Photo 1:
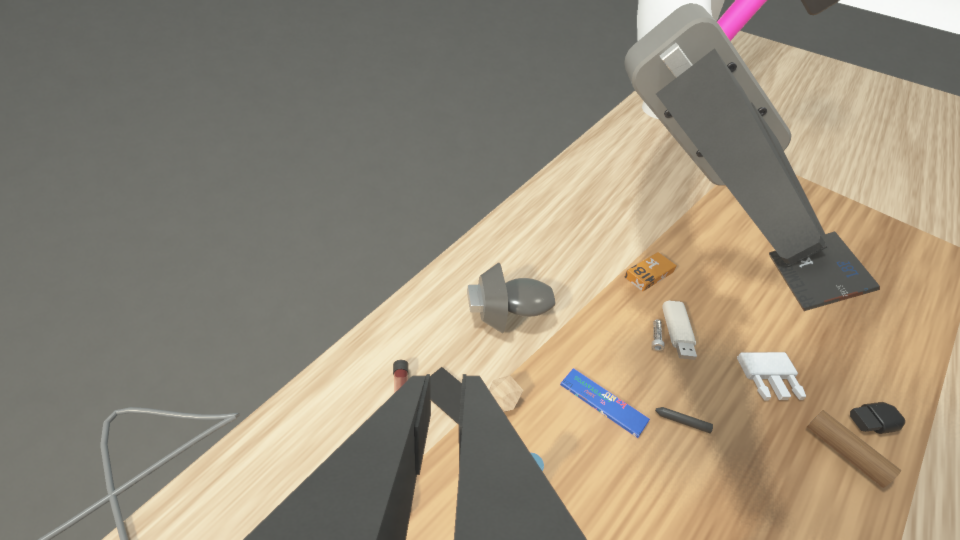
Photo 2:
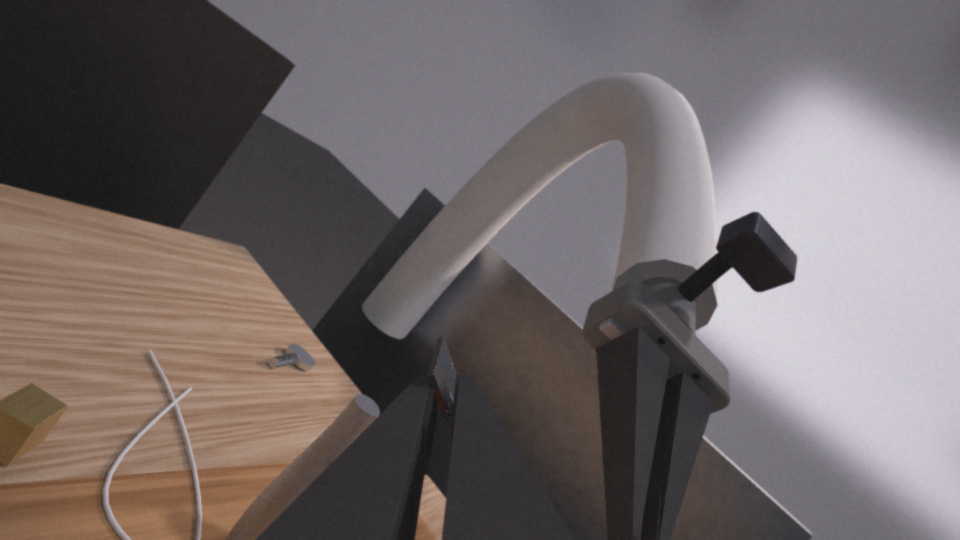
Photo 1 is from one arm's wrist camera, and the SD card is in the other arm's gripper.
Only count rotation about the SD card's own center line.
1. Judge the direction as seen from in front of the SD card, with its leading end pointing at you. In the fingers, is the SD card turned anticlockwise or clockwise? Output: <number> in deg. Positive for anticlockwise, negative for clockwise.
-18

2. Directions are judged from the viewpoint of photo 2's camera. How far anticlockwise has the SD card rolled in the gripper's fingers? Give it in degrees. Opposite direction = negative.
18

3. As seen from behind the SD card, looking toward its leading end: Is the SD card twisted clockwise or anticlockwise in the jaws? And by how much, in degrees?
Anticlockwise, 18 degrees

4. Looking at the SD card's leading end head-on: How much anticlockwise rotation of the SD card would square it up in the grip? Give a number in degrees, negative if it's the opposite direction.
18
